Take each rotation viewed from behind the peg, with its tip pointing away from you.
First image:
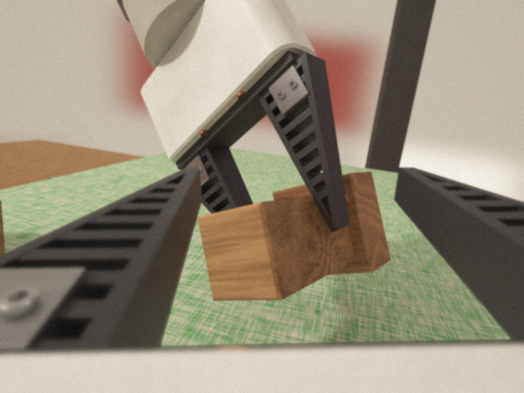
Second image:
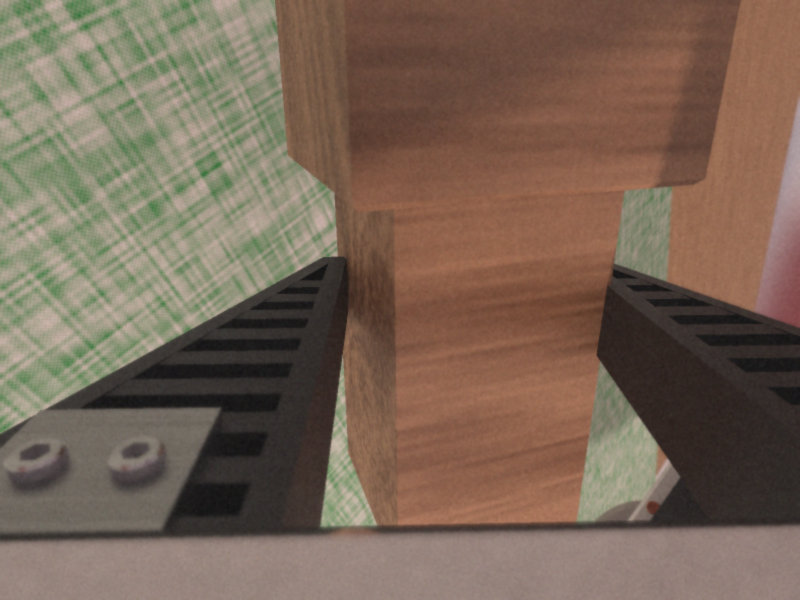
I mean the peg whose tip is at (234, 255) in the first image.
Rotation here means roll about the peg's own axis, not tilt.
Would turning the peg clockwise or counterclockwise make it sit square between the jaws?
Clockwise
